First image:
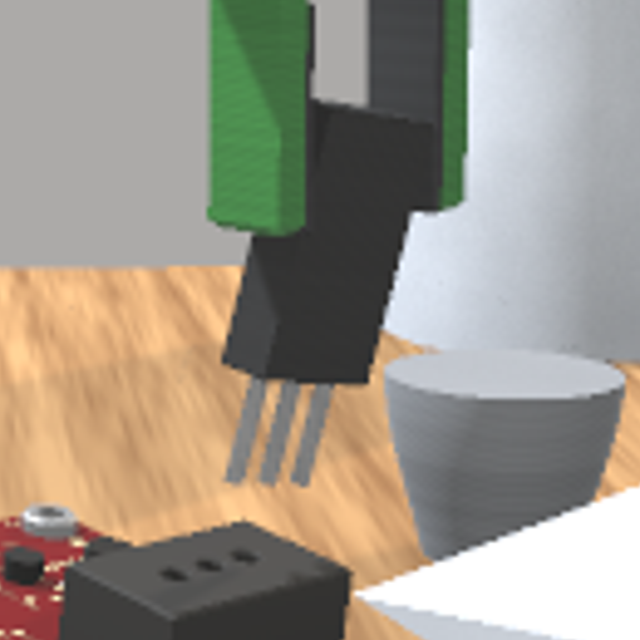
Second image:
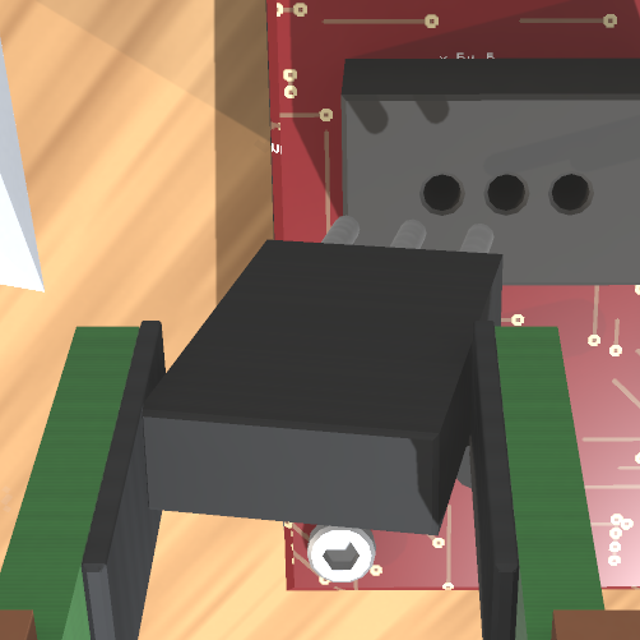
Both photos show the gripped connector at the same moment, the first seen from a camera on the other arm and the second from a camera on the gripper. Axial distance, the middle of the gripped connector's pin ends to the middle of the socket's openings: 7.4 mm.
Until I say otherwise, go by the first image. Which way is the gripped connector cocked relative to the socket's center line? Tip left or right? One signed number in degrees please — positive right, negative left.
-7
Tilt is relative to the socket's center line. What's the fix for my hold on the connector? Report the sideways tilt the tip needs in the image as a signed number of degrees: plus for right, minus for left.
7°
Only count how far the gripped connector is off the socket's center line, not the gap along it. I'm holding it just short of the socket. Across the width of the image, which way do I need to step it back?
To the left.
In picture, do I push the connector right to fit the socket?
No
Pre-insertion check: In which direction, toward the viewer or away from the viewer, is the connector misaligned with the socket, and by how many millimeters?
Away from the viewer, 6 mm
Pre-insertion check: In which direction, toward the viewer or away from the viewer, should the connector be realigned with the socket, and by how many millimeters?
Toward the viewer, 6 mm
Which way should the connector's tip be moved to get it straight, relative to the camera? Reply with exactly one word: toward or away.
away
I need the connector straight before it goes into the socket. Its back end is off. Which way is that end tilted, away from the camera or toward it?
Away from the camera.
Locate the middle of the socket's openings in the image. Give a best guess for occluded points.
(211, 564)
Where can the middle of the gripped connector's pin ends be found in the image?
(266, 483)
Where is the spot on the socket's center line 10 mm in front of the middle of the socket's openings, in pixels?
(222, 473)
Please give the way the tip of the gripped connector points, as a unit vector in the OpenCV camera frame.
[-0.22, 0.95, 0.20]
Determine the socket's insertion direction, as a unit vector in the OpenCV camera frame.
[-0.09, 0.94, 0.33]
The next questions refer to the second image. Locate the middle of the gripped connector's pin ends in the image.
(413, 232)
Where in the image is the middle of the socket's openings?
(506, 193)
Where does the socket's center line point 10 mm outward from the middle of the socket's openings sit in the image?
(515, 234)
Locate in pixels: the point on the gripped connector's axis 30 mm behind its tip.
(325, 399)
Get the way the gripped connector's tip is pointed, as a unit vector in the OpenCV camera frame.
[0.18, -0.40, 0.90]
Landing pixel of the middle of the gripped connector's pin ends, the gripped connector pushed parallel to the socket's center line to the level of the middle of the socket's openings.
(411, 201)
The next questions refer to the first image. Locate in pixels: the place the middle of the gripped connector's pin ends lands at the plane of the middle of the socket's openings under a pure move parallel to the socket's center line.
(257, 549)
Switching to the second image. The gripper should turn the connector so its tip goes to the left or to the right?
So the tip goes to the left.
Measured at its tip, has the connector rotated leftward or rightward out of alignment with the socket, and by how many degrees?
Rightward, 10°
